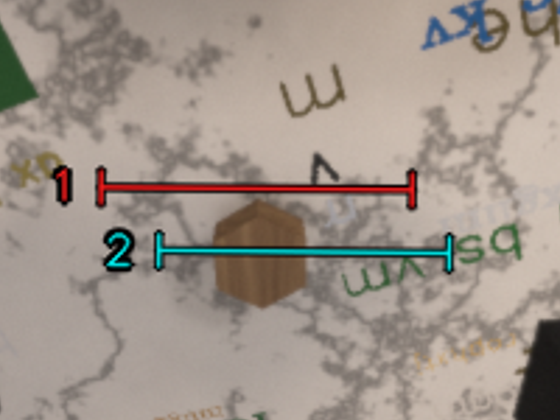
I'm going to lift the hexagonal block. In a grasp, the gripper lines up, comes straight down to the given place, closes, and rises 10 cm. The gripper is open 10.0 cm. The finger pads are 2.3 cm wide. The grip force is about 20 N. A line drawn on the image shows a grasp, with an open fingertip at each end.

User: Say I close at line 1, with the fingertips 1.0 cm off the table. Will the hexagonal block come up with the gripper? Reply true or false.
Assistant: false
